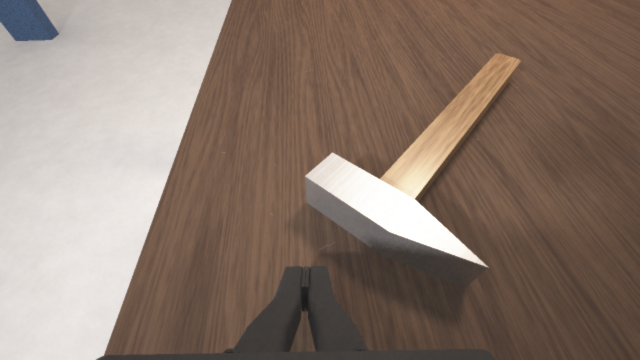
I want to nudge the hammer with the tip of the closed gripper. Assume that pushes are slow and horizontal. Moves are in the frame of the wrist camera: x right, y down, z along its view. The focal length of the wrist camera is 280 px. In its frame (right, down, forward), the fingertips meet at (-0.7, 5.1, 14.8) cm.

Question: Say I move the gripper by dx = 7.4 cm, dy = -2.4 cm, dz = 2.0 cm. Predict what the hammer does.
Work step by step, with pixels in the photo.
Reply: The push goes from (306, 277) to (431, 226).
In the photo, it goes mostly right.
The center of mass is at (387, 196).
The push's line passes below the center of mass.
Pushing right, below the center of mass, turns it counterclockwise.
Answer: It slides, and turns counterclockwise by about 25° (seen from above).

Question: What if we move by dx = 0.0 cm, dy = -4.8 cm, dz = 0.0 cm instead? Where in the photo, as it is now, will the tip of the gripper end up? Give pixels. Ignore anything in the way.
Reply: (306, 186)

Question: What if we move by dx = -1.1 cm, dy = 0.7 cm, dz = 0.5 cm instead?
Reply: (287, 286)
